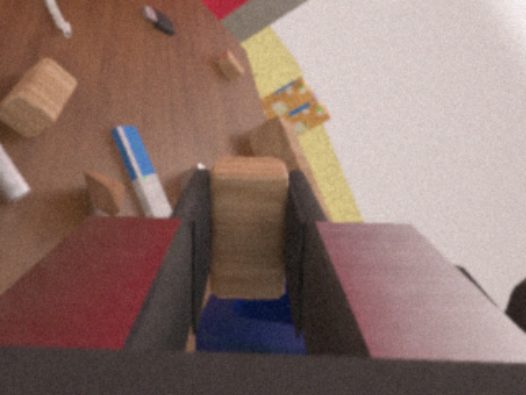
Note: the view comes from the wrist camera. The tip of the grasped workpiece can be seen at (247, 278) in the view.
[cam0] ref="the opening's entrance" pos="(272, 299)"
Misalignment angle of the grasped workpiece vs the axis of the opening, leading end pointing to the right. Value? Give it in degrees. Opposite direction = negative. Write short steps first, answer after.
Leading end at (247, 278)
20 mm back along its center line: (248, 200)
If it were straight, that would be at (250, 198)
The difference has a component of 1.1 px to the left
At about 4.16 px/mm, that's 1.1 / 4.16 = 0.3 mm
Its rear end leans asin(0.3 / 20) = 1° that way, so its leading end points to the right
So: 1
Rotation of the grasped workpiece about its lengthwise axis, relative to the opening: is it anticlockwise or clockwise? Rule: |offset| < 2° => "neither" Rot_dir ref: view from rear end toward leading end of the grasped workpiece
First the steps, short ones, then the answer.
Across its leading end, its midline runs from (215, 277) to (279, 279)
Matched to the opening, that would run from (216, 274) to (279, 282)
So it's rolled about 10° anticlockwise
So: anticlockwise
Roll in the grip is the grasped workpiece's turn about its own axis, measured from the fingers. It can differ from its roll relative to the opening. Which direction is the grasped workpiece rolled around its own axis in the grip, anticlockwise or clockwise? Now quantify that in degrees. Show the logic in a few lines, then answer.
Across its leading end, its midline runs from (215, 277) to (279, 279)
Square in the fingers, that would run from (215, 277) to (279, 279)
So it's rolled about 0°
So: 0°
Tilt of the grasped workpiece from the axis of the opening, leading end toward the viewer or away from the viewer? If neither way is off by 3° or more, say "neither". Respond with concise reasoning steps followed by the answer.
If it were straight, the grasped workpiece would be seen about 62° from end-on
It's seen about 58° from end-on
Its rear end leans 62 - 58 = 4° toward the viewer, so its leading end points away from the viewer
So: away
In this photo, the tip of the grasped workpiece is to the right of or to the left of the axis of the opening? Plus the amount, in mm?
left, 6.5 mm
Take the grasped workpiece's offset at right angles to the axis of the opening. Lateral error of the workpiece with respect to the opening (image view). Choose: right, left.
Left
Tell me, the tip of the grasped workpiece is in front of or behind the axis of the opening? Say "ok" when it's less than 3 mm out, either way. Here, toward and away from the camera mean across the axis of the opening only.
ok
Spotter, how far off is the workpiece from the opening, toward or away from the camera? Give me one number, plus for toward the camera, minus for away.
+1.6 mm
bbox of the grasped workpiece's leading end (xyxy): [211, 261, 281, 299]
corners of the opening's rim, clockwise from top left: (244, 276), (309, 285), (308, 327), (229, 315)
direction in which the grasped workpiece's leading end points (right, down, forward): [-0.02, 0.99, 0.13]
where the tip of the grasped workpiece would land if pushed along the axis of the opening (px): (246, 301)
